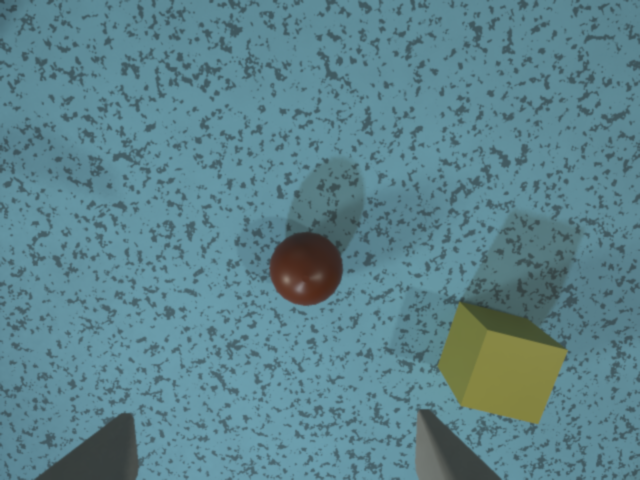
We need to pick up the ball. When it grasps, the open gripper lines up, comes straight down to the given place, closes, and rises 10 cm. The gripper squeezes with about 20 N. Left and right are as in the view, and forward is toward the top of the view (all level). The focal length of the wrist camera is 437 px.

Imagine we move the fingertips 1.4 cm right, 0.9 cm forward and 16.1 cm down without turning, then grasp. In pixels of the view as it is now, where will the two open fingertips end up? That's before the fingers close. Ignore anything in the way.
[263, 257] and [378, 256]

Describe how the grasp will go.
It's held firmly, and lifts cleanly.

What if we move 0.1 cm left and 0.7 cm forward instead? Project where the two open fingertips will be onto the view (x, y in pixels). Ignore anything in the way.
[131, 418] and [414, 414]

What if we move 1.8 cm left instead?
[64, 443] and [345, 439]

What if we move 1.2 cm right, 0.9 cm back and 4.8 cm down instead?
[224, 379] and [417, 377]
